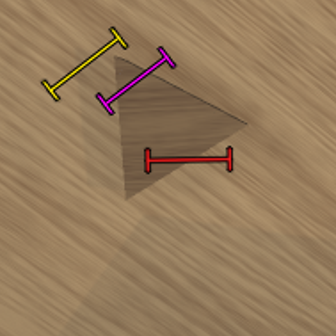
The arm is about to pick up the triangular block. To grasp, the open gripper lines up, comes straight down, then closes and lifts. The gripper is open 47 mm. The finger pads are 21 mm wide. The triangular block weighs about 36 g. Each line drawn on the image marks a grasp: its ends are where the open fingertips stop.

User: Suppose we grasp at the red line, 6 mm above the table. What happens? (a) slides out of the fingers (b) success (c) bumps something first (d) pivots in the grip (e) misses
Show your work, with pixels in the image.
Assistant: Open fingertips: (147, 160) and (229, 159)
Way in: a finger hits the triangular block at (137, 146).
Answer: c
